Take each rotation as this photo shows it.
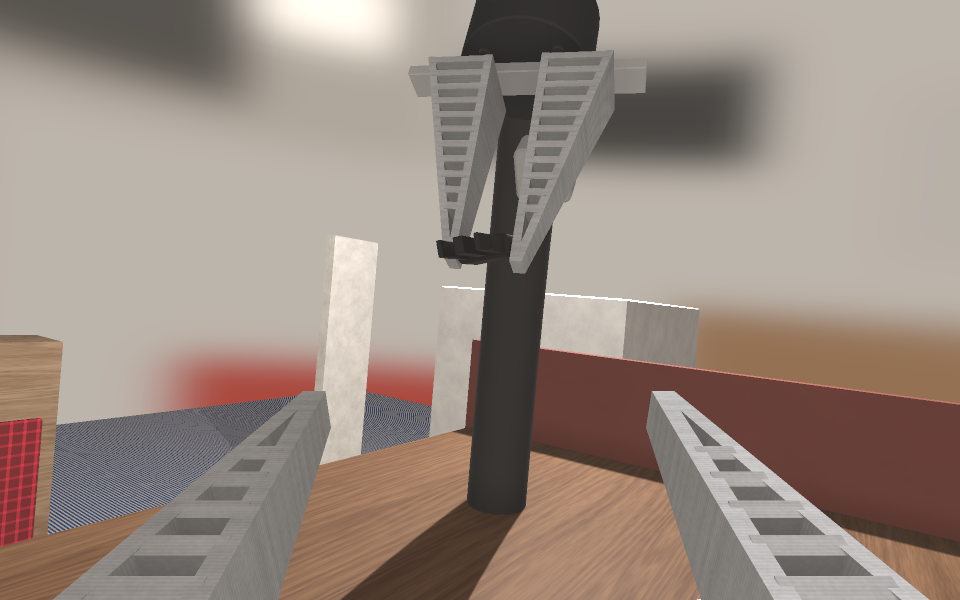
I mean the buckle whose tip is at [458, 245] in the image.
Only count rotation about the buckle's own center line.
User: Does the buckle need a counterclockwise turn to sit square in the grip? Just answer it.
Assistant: No
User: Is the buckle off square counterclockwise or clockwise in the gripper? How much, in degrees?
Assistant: Counterclockwise, 14°
